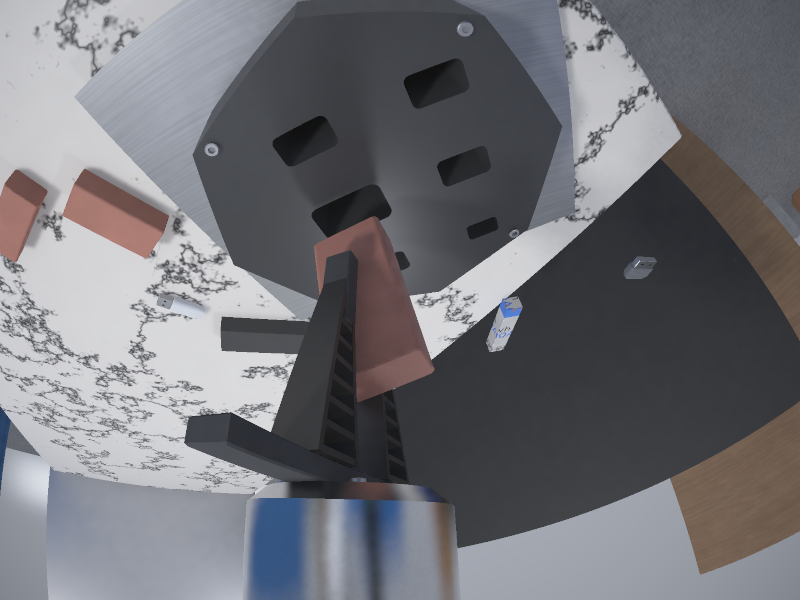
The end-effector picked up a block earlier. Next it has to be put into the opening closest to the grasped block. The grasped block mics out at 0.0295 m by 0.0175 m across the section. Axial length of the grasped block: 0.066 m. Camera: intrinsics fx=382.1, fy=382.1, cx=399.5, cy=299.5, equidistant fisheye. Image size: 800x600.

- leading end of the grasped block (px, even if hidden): [352, 243]
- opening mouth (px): [352, 213]
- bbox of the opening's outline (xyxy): [308, 181, 394, 242]
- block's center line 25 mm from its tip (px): [362, 285]
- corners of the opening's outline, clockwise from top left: [308, 212], [376, 181], [394, 214], [330, 242]
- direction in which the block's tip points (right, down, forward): [-0.23, -0.73, 0.64]
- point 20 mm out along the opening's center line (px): [357, 243]
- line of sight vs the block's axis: 40.1 degrees
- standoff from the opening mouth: 18.6 mm
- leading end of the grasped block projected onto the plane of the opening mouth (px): [347, 215]
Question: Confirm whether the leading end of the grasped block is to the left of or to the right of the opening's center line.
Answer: left
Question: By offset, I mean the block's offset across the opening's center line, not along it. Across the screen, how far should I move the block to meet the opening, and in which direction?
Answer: 2.0 mm to the right
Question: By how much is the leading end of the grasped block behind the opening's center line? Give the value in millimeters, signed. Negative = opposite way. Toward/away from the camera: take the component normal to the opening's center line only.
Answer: 0.9
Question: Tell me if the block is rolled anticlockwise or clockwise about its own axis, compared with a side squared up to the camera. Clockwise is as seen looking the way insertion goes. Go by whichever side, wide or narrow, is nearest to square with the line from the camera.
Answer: anticlockwise
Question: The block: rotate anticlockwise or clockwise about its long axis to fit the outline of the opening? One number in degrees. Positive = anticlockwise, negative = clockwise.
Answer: 0.2
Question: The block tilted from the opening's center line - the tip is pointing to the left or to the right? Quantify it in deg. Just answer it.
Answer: 2.2 degrees left
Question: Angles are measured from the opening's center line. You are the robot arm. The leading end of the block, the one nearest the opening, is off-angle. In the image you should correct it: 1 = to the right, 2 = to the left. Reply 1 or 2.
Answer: 1
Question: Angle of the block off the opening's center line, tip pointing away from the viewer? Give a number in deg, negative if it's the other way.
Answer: 4.4
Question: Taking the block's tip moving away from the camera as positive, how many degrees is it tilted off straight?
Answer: 4.4°
